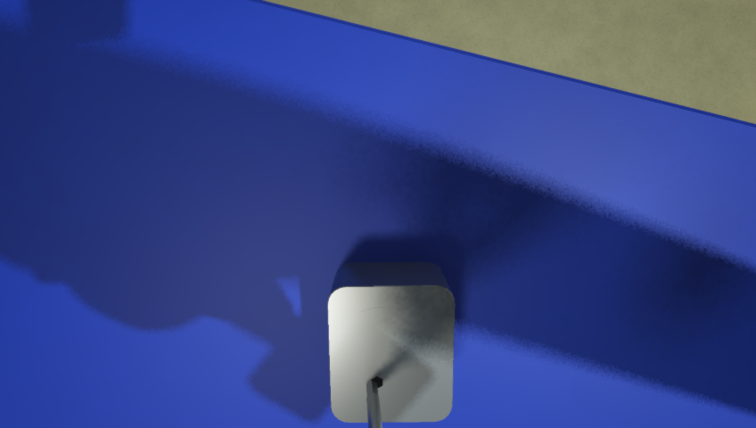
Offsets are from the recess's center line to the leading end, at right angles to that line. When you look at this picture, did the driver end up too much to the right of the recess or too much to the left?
left
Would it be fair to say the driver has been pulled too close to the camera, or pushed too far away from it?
pushed
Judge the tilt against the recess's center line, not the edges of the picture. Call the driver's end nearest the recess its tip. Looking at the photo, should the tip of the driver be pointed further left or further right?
It should be pointed further right.
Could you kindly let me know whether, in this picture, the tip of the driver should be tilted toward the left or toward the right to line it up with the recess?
The tip should be tilted toward the right.
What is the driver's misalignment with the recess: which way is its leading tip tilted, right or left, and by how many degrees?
Left, 3 degrees
